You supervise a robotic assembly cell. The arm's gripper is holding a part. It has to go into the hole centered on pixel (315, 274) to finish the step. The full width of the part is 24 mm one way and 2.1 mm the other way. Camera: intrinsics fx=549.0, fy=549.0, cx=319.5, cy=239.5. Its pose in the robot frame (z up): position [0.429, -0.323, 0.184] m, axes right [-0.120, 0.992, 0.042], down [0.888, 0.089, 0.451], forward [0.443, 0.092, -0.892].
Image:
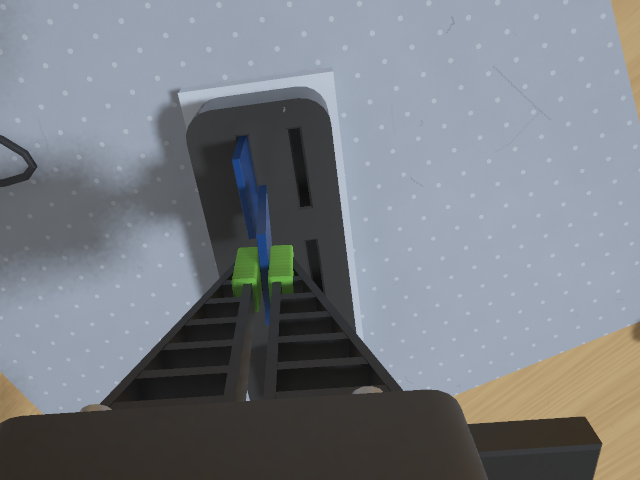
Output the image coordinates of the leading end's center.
(266, 225)
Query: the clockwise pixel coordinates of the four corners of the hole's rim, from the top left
(305, 241), (315, 240), (325, 304), (315, 306)
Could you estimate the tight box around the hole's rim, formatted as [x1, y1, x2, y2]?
[305, 240, 325, 306]
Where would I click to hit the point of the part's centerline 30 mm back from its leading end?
(265, 277)
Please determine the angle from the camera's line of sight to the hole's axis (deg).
30°
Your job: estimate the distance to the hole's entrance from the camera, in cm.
18.5 cm
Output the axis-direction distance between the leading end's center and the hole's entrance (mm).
19.8 mm
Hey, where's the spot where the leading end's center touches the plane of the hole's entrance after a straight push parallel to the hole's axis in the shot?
(269, 198)
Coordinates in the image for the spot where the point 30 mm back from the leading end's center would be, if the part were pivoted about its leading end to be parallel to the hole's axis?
(260, 280)
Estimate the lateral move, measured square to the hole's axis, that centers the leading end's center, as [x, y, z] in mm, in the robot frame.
[26.0, 17.7, 0.0]
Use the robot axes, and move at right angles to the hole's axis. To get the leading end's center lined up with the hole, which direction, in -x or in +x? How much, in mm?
+x, 26.0 mm
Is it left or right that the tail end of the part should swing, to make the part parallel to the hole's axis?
left
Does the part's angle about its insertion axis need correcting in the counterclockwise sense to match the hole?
Yes.
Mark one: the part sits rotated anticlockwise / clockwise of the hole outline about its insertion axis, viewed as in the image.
clockwise
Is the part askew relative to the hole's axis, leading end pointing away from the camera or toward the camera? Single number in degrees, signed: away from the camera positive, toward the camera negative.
+1
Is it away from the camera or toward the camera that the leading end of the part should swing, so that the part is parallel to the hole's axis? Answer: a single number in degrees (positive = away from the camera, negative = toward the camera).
-1
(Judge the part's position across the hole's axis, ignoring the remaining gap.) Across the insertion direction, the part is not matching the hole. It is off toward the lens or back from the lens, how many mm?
Toward the lens, 27.6 mm.
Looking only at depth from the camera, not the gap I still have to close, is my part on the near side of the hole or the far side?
It's on the near side.
